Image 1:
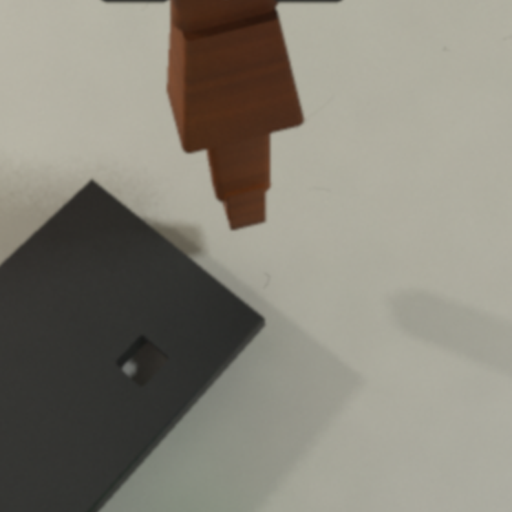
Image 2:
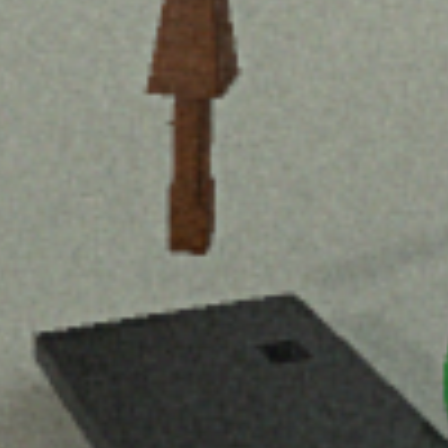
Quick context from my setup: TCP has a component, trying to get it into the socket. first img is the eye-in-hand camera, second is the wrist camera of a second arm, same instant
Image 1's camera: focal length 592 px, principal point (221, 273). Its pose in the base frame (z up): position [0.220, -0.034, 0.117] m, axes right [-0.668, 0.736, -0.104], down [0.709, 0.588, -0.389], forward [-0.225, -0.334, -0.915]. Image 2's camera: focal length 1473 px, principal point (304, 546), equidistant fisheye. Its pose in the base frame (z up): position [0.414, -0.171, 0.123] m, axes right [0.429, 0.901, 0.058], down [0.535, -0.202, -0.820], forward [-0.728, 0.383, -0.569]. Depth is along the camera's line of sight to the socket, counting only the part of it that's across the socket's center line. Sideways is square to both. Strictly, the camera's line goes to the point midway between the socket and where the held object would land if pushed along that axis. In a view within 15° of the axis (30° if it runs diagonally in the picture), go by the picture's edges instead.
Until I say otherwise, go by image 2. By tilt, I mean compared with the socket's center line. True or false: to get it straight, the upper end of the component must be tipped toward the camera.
True
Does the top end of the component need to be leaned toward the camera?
Yes
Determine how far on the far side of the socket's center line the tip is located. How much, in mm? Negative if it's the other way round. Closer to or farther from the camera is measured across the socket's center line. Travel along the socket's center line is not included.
29.5
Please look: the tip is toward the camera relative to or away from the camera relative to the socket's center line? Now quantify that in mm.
away, 29.5 mm
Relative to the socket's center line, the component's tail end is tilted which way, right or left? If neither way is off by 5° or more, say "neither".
neither
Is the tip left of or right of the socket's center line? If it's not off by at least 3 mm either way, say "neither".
left
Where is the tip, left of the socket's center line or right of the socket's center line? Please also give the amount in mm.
left, 17.1 mm
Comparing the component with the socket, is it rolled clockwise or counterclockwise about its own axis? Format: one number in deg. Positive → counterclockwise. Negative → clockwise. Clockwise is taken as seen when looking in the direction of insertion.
-34
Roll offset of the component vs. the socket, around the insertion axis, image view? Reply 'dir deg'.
cw 34
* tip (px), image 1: (244, 211)
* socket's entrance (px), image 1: (141, 360)
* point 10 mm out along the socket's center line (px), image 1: (128, 345)
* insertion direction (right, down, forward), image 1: [0.10, 0.39, 0.92]
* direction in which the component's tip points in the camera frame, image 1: [0.08, 0.41, 0.91]
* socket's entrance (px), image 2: (284, 351)
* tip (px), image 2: (191, 247)
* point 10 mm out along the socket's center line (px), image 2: (287, 298)
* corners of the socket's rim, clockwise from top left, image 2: (255, 345), (295, 339), (314, 358), (273, 365)
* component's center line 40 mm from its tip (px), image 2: (194, 35)
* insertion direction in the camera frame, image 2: [-0.06, 0.82, 0.57]
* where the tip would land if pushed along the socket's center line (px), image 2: (190, 276)
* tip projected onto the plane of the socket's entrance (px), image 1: (246, 225)
